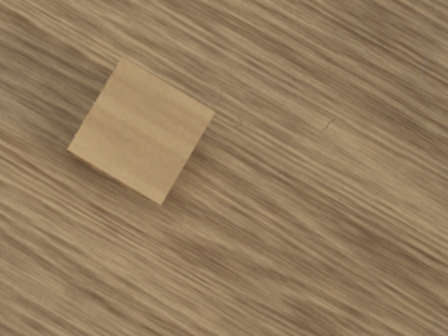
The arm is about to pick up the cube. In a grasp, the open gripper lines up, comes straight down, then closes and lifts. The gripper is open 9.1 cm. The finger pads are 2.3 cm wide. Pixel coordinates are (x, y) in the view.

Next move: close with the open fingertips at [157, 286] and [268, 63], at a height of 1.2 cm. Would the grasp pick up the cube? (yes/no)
no
